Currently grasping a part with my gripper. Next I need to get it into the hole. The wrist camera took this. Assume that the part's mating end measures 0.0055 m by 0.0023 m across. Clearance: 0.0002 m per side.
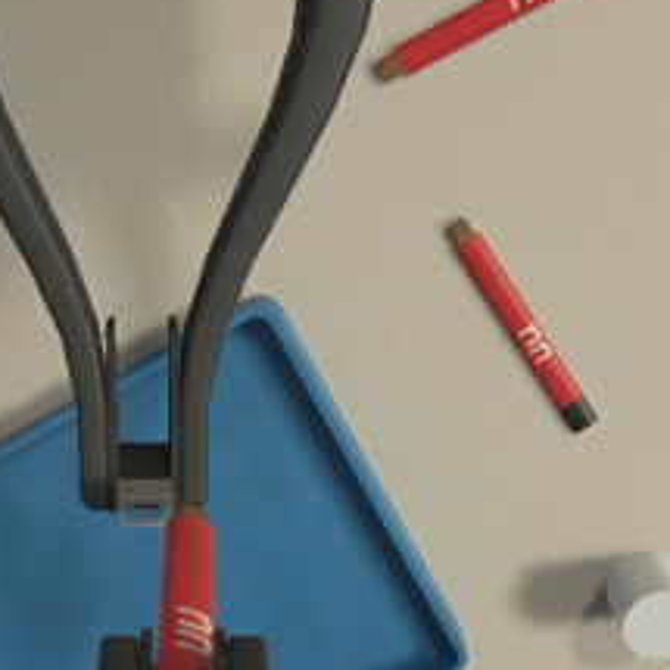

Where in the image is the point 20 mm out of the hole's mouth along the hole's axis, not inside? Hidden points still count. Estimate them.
[145, 572]
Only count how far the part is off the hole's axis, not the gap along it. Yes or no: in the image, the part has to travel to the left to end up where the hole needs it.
Yes
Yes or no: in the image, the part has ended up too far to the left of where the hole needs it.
No
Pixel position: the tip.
[191, 512]
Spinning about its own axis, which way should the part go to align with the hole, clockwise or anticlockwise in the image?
It should go anticlockwise.
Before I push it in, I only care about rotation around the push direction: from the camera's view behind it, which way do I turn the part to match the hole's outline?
Counterclockwise
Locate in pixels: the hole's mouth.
[144, 513]
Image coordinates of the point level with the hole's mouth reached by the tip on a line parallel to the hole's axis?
[190, 501]
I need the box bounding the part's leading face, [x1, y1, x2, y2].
[174, 501, 208, 522]
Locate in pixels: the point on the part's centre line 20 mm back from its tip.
[189, 569]
